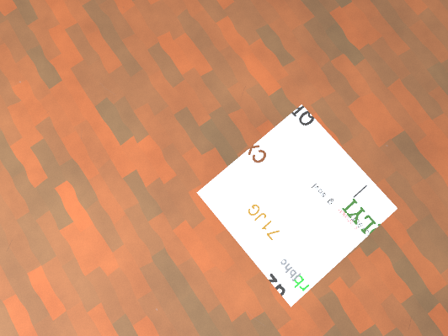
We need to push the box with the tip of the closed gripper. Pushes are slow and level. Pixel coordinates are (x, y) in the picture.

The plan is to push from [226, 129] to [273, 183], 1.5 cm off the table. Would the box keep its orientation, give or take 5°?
Yes
